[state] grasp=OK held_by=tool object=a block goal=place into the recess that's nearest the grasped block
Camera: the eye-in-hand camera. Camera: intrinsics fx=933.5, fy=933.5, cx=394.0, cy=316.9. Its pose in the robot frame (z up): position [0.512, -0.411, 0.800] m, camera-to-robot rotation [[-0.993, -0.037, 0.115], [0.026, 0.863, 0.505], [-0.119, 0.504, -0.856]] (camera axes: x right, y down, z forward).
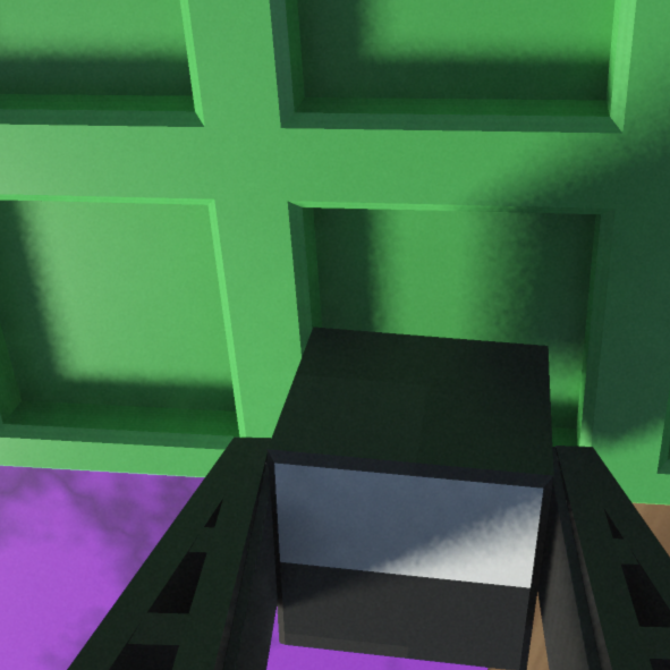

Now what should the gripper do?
Twist the block 2.7° counterclockwise, as seen from its rear end. Move the block 8.0 mm closer to the camera. Then guide it straight in.
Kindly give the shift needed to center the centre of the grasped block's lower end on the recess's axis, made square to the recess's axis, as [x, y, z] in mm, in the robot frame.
[-2.2, -7.8, 0.0]
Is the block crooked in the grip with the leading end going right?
Yes
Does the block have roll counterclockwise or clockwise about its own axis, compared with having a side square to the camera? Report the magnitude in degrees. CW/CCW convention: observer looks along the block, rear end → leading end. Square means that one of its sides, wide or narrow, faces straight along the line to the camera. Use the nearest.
Counterclockwise, 4.6°
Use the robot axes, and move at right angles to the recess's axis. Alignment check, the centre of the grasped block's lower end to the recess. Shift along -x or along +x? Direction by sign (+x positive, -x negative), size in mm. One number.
-2.2
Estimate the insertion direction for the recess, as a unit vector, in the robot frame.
[0.00, 0.00, -1.00]
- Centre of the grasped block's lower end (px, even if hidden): (425, 426)
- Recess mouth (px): (447, 343)
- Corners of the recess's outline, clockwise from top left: (299, 211), (601, 219), (579, 461), (319, 447)
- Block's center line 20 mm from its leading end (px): (408, 540)
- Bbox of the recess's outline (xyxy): [299, 211, 601, 461]
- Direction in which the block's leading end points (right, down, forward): [0.12, -0.50, 0.86]
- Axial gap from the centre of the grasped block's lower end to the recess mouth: 6.9 mm
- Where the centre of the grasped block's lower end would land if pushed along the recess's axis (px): (430, 393)
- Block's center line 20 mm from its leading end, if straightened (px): (408, 540)
